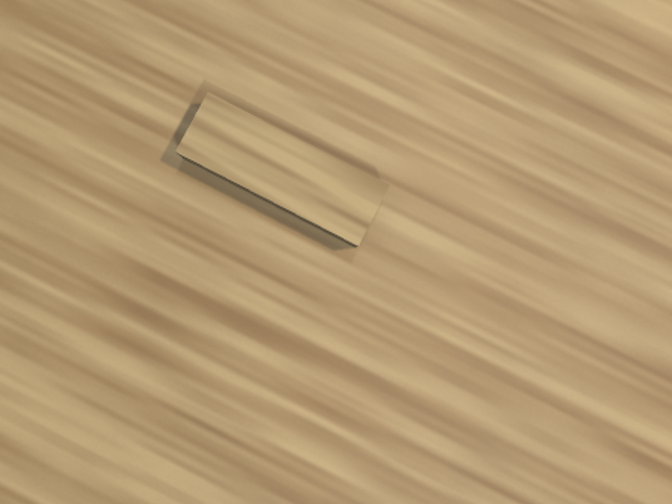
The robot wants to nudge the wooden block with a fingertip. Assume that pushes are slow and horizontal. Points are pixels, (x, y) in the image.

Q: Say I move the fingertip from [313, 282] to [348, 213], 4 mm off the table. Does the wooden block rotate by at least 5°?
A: Yes.
